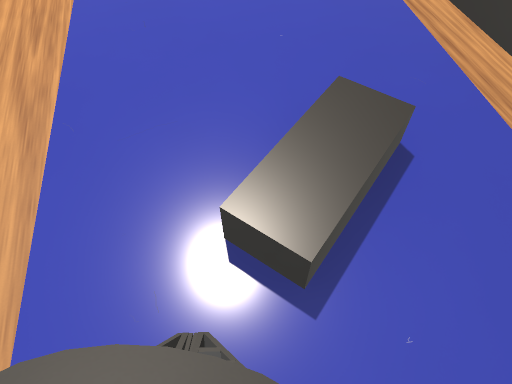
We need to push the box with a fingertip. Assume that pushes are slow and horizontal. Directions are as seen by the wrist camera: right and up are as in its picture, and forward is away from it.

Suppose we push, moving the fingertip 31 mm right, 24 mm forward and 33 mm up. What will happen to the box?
It slides along with almost no turn.

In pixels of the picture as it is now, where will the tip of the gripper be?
(282, 237)
